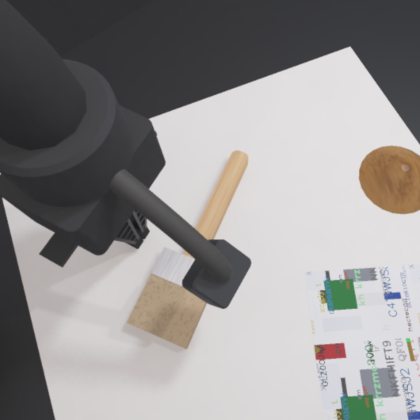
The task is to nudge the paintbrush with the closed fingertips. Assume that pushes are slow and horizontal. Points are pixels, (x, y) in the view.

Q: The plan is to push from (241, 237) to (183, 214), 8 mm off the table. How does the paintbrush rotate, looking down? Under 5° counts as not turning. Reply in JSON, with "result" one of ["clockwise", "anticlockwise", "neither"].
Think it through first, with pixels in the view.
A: In the view, it goes mostly left.
The center of mass is at (192, 259).
The push's line passes above the center of mass.
Pushing left, above the center of mass, turns it counterclockwise.
Answer: {"result": "anticlockwise"}
